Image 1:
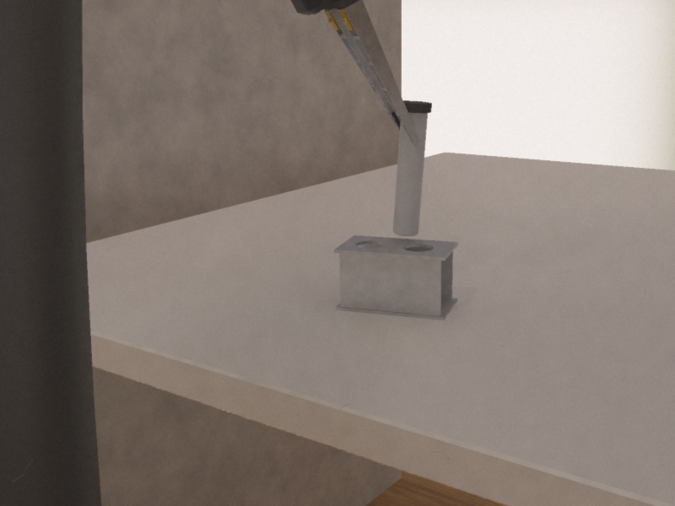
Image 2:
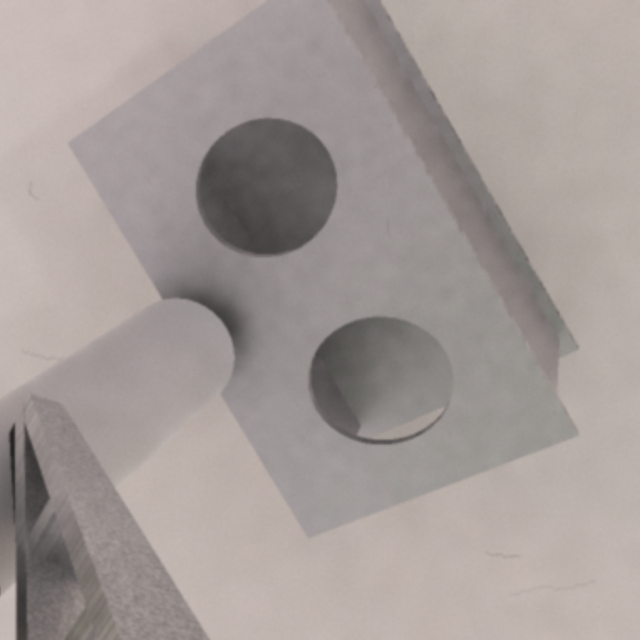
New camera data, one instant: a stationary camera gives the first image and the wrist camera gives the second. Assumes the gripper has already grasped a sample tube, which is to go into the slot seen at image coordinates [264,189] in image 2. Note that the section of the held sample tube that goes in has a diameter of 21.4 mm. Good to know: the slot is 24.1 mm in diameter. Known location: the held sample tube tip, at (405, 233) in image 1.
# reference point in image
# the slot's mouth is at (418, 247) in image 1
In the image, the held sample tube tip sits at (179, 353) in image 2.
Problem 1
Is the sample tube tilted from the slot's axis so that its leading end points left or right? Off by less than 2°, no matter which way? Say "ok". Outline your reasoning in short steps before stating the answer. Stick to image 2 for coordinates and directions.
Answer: Leading end at (179, 353)
50 mm back along its center line: (70, 435)
If it were straight, that would be at (87, 452)
The difference has a component of 18.3 px left
At about 6.33 px/mm, that's 18.3 / 6.33 = 2.9 mm
Its tail end leans asin(2.9 / 50) = 3° that way, so its leading end points right
Final answer: Right
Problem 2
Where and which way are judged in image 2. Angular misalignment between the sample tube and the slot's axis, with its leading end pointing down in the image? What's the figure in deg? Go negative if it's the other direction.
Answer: 2
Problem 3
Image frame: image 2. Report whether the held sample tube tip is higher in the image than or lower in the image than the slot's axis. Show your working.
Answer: Leading end at (179, 353), slot at (264, 189)
Gap along the axis ≈ 4.2 mm
Pushed straight in, it lands at (185, 346)
Its miss has a component of 165.9 px down in the image
Scale that way ≈ 5.38 px/mm
Offset = 165.9 / 5.38 = 30.8 mm
Final answer: Lower
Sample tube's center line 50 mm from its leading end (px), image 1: (409, 173)
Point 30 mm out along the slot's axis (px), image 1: (418, 210)
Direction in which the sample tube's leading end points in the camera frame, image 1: [-0.05, 0.96, 0.26]
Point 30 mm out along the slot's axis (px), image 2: (221, 226)
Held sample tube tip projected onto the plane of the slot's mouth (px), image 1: (405, 238)
